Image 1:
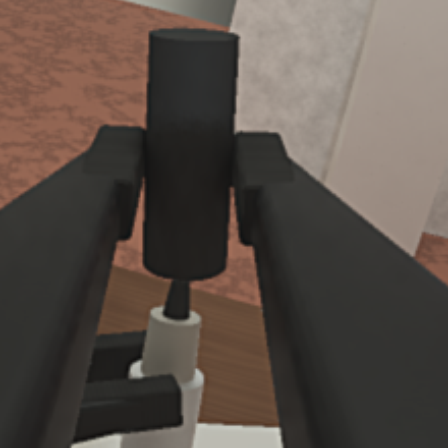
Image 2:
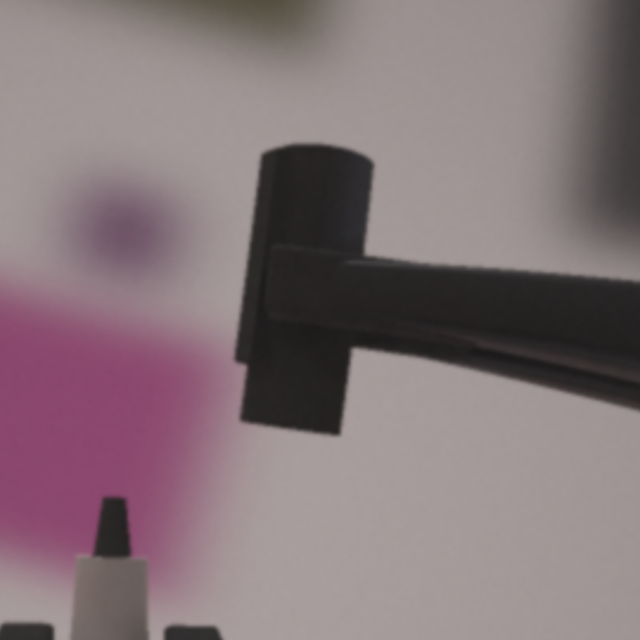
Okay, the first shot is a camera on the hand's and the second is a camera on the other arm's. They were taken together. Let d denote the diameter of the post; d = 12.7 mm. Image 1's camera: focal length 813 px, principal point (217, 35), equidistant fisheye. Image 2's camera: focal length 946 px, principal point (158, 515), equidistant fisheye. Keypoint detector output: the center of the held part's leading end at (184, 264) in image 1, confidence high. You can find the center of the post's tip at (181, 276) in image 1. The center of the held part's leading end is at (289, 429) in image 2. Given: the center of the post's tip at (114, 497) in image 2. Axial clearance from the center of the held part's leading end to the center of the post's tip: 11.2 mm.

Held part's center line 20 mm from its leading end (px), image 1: (188, 162)
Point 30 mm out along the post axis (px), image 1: (201, 144)
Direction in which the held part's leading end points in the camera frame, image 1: [-0.05, 0.99, 0.14]
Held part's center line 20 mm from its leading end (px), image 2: (307, 301)
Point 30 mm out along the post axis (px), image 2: (121, 312)
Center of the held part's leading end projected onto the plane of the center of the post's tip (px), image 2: (287, 501)
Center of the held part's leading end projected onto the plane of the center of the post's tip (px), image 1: (176, 319)
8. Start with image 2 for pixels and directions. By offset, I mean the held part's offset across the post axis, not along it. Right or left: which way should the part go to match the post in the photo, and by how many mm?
Left, 27.0 mm
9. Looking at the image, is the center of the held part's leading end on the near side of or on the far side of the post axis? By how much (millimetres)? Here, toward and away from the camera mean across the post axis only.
Near side, 5.1 mm
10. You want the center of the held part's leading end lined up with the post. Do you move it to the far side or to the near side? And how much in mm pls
Far side, 5.1 mm
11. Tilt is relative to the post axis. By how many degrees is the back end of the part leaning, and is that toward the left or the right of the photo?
6°, toward the right.
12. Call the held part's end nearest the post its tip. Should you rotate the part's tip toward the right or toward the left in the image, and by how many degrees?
Toward the right, 6°
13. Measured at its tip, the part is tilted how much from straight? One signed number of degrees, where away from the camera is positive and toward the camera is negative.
+7°
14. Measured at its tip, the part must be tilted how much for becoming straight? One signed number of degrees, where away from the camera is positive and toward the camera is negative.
-7°
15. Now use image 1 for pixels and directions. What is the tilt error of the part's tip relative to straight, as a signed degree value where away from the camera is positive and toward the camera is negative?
+7°
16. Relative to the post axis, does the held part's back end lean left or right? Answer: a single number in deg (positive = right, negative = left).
-6
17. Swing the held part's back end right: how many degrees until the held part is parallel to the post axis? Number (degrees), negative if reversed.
6
